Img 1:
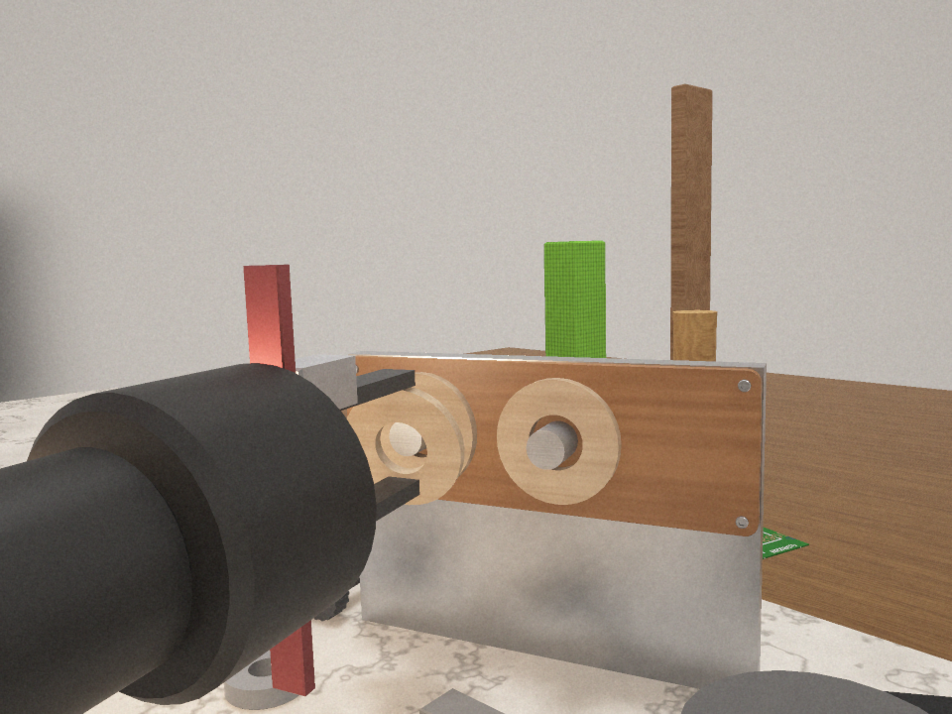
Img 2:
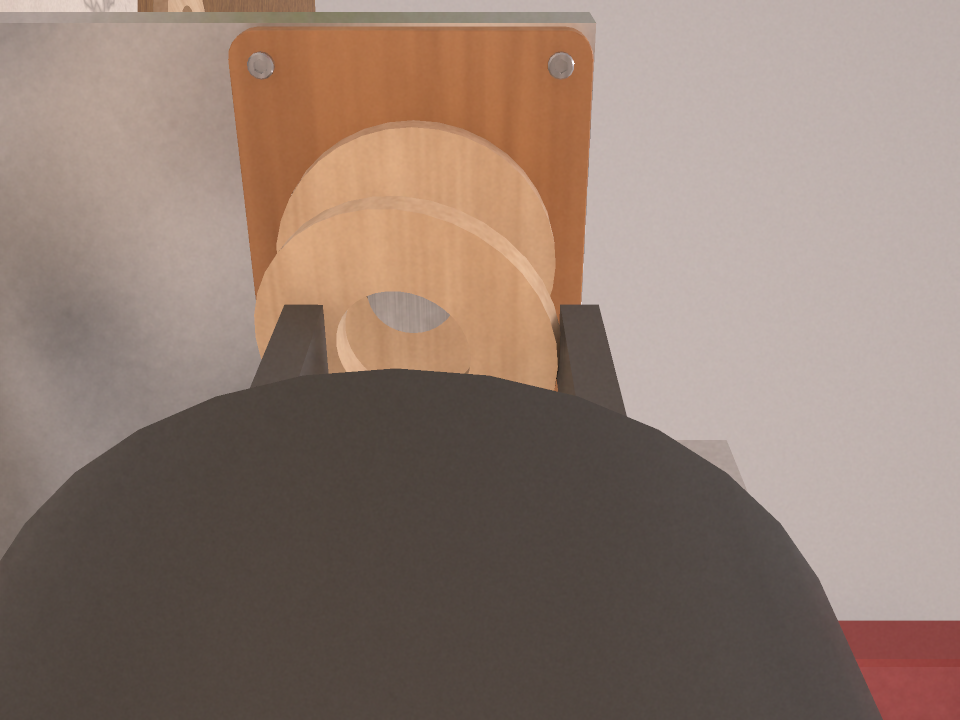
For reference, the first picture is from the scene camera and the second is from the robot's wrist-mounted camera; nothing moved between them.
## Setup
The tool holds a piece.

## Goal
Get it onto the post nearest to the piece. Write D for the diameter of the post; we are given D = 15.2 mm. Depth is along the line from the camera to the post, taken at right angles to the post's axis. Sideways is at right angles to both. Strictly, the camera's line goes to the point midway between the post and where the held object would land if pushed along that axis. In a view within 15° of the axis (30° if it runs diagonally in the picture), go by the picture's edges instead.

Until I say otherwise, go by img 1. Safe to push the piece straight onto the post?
Not yet. Swing the piece's rear end 12° up in the image, pivoting on its leading end. Shift the piece 4.0 mm away from the camera. Then push it straight on.
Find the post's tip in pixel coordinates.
(405, 438)
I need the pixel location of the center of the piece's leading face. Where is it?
(405, 443)
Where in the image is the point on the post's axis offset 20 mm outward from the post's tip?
(379, 450)
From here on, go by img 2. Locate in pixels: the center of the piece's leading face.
(410, 335)
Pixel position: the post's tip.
(412, 292)
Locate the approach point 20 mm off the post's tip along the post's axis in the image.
(404, 346)
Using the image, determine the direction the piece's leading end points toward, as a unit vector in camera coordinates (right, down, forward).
[0.19, -0.55, 0.81]
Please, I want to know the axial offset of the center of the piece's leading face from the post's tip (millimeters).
7.2 mm
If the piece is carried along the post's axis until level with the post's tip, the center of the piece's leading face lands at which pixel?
(413, 316)
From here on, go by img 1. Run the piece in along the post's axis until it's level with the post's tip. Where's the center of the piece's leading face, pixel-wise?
(414, 439)
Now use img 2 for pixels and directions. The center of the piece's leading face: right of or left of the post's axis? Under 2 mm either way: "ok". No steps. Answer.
ok
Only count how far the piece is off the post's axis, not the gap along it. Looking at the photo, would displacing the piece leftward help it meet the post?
Yes
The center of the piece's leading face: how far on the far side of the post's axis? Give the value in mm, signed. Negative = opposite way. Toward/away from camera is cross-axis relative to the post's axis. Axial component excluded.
4.4
